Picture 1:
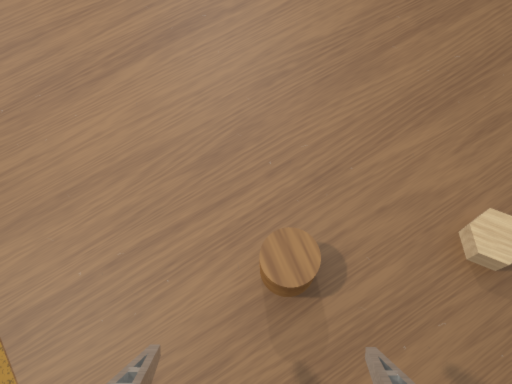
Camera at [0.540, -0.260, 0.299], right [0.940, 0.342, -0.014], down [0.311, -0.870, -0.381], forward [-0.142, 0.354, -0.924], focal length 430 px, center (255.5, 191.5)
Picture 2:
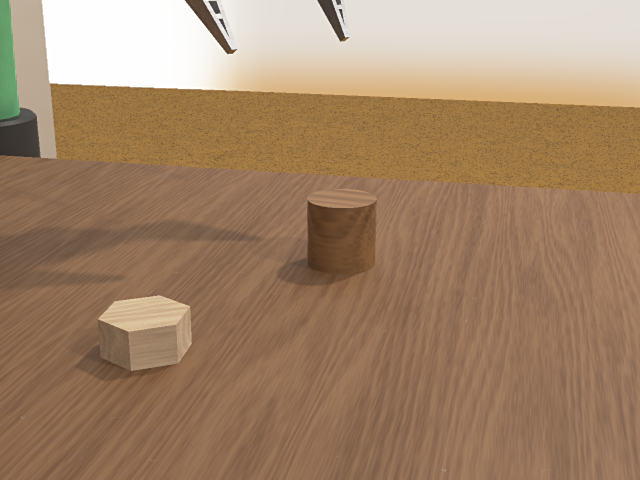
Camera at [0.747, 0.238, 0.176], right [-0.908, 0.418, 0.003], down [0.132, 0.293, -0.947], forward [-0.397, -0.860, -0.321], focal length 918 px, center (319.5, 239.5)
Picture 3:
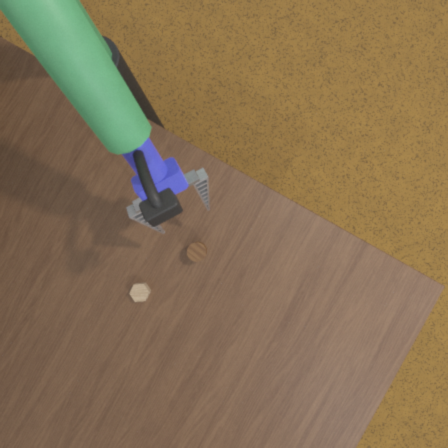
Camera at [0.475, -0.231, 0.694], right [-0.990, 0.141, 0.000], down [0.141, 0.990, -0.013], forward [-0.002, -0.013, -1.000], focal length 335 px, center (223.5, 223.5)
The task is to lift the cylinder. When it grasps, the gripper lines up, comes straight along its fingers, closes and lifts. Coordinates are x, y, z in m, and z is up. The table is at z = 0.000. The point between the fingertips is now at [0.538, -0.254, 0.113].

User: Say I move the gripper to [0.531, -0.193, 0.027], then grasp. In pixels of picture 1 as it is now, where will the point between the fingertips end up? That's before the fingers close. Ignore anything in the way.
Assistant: [284, 258]

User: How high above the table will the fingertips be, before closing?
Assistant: 0.027 m

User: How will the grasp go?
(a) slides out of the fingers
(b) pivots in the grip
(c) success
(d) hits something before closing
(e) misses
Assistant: c

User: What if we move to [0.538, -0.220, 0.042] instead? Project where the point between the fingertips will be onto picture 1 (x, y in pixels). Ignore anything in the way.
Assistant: [281, 299]

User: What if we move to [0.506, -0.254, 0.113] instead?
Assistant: [191, 323]

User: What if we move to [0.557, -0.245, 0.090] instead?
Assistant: [308, 350]

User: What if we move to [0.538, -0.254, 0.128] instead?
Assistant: [262, 349]

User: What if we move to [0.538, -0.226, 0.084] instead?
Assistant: [281, 297]

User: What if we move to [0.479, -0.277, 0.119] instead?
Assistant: [100, 355]
